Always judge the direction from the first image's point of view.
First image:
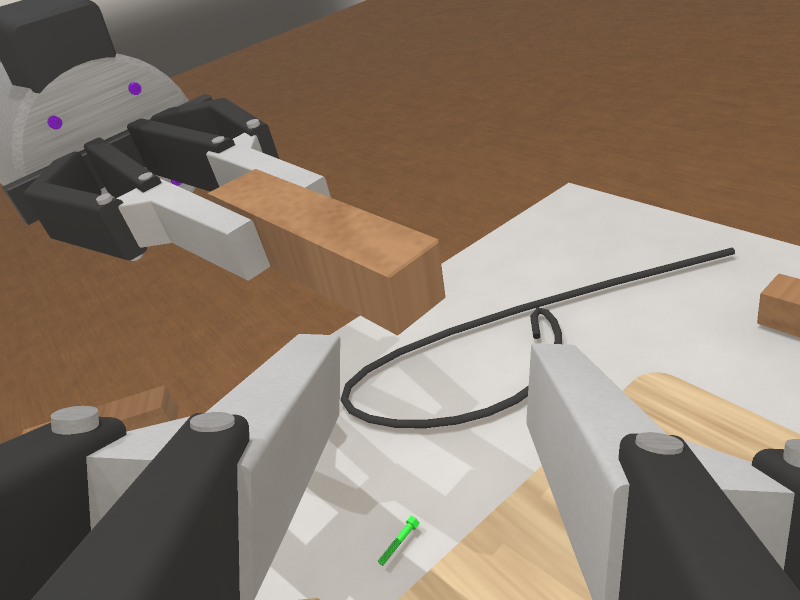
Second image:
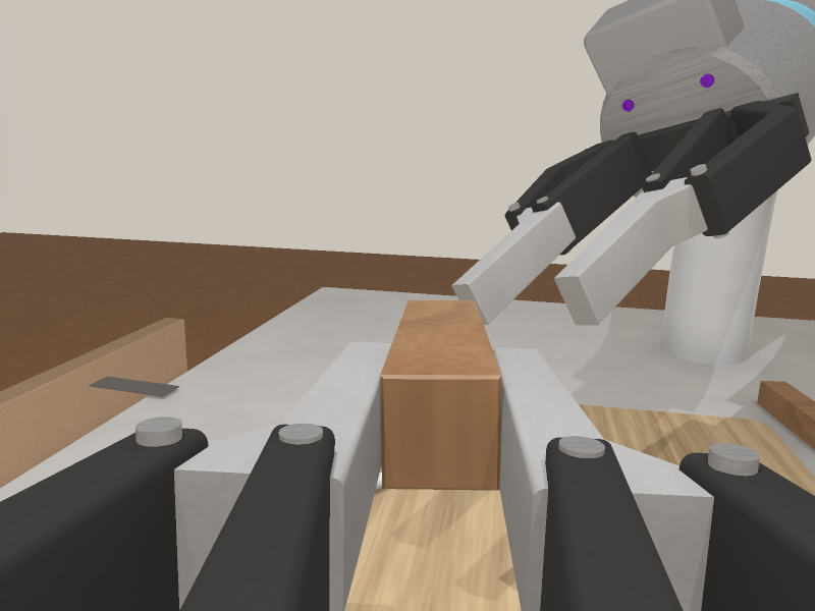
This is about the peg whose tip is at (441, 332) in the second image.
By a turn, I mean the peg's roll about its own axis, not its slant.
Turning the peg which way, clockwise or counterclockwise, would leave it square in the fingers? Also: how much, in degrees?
Counterclockwise, 2°
